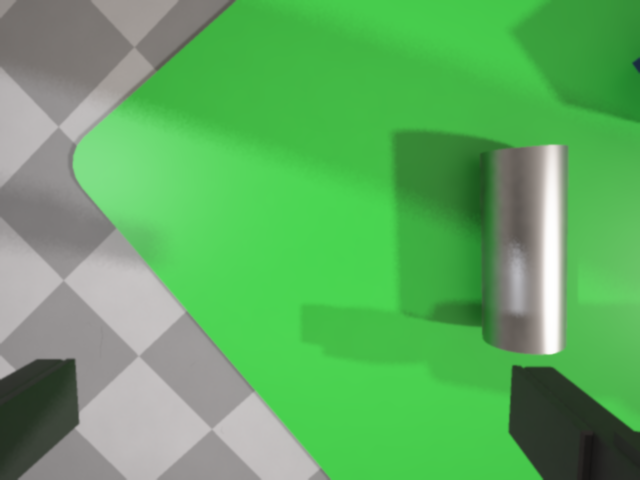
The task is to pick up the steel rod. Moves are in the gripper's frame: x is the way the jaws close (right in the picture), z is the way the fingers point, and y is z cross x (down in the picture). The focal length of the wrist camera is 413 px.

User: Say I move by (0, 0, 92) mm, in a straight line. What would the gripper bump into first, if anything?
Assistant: The table
